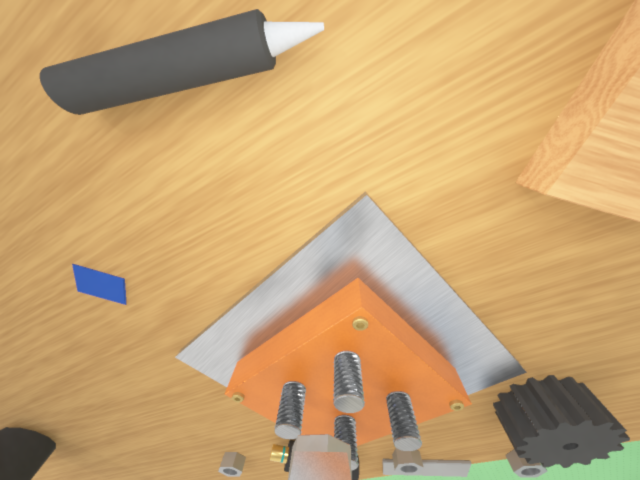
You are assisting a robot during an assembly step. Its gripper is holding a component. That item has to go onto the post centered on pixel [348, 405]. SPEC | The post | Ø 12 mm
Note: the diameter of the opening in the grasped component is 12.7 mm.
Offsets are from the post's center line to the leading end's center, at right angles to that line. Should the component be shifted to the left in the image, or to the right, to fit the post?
It should be shifted to the right.
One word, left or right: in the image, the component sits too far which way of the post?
left
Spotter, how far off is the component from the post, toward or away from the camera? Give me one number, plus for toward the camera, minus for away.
-10.4 mm
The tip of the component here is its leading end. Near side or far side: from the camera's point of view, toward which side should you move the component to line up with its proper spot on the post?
Near side
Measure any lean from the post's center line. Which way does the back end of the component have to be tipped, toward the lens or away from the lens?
Toward the lens
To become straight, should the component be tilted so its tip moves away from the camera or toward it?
It should be tilted so its tip moves away from the camera.
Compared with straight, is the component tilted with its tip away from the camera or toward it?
It's tilted with its tip toward the camera.
